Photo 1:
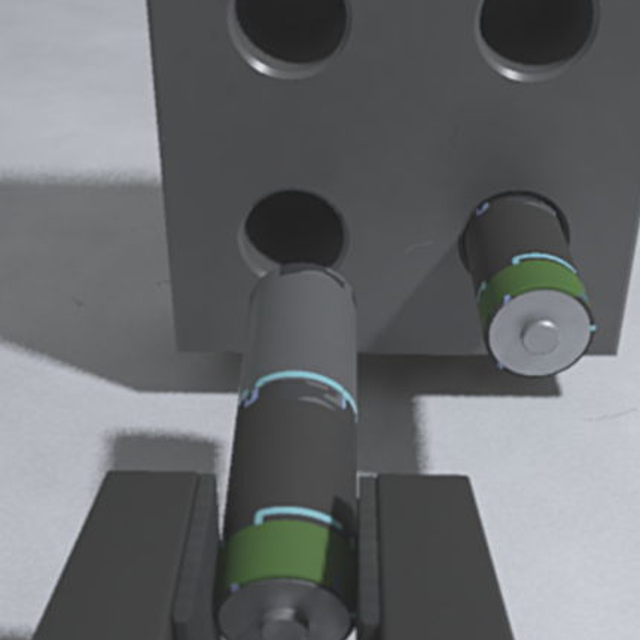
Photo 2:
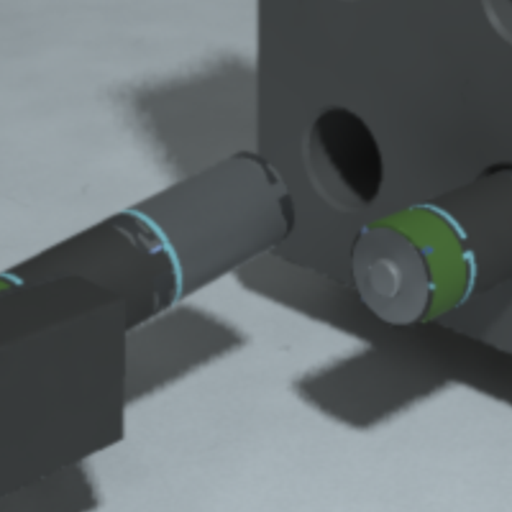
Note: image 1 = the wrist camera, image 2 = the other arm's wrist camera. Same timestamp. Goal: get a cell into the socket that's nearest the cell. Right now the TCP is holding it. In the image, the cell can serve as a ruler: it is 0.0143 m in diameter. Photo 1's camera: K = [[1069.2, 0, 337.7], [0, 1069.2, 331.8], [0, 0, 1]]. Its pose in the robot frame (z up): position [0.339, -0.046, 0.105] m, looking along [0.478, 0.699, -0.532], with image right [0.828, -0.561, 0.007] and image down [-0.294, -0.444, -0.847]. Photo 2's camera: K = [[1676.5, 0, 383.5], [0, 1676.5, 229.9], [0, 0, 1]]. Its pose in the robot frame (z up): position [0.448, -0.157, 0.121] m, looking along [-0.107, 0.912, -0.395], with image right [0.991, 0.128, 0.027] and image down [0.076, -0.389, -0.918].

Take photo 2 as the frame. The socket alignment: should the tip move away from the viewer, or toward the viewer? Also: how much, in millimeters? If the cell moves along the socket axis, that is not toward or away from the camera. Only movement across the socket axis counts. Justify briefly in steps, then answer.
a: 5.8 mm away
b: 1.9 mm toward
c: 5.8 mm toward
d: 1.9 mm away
Photo 2: tip at [260, 197], socket at [341, 159]
Photo 1: tip at [303, 304], socket at [293, 239]
Let g be the gap along the axis, d the offset away from photo 2's camera, and s the offset downward in photo 2
s ≈ 1.1 mm
In photo 2 it looks 12.6 mm out along the axis: 0.73 g + 0.68 d = 12.6
In photo 1 it looks 2.2 mm across the axis (right is positive): -0.82 d + 0.58 s = 2.2
Solving: g = 19.0 mm, d = -1.9 mm
Final answer: d

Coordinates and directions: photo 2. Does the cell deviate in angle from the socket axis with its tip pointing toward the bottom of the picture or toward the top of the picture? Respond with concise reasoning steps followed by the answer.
Tip at [260, 197]
20 mm back along its center line: [153, 254]
If it were straight, that would be at [151, 236]
The difference has a component of 17.7 px toward the bottom of the picture
At about 7.51 px/mm, that's 17.7 / 7.51 = 2.4 mm
Its back end leans asin(2.4 / 20) = 7° that way, so its tip points toward the top of the picture
Final answer: up

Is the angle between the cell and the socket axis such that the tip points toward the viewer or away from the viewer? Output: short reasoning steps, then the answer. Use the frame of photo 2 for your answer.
If it were straight, the cell would be seen about 50° from end-on
It's seen about 54° from end-on
Its back end leans 54 - 50 = 4° away from the viewer, so its tip points toward the viewer
Final answer: toward

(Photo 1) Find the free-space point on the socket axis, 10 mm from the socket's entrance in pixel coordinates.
[290, 271]

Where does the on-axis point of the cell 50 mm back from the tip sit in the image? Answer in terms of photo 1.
[284, 621]

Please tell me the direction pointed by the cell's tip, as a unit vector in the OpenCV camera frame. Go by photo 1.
[0.01, -0.64, 0.77]

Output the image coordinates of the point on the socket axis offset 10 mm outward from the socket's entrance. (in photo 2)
[294, 176]

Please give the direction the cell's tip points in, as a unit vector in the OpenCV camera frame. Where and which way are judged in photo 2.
[0.67, -0.40, 0.63]

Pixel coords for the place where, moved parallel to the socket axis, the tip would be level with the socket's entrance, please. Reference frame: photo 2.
[352, 163]

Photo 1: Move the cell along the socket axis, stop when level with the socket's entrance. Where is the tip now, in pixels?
[308, 239]

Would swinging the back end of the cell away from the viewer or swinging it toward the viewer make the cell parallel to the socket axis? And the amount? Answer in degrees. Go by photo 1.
toward, 8 deg

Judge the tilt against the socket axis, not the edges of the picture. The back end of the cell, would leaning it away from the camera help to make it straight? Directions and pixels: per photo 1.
No
